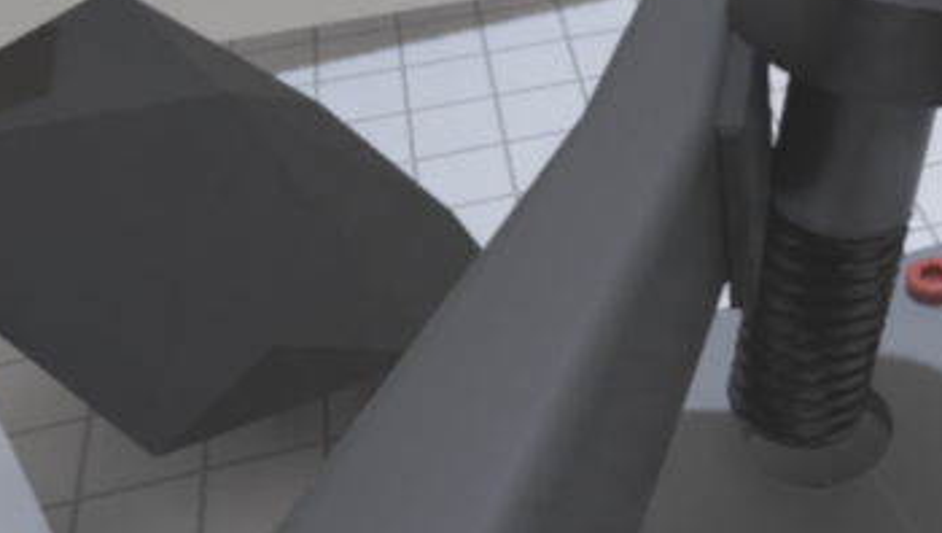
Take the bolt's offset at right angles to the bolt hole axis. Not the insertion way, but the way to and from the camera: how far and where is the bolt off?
1.4 mm too far from the camera
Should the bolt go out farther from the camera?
No
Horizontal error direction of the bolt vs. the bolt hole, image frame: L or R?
L
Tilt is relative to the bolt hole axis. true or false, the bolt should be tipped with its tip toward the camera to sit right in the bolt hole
false
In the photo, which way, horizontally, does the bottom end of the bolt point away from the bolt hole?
Left
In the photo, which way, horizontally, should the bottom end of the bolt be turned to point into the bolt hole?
Right
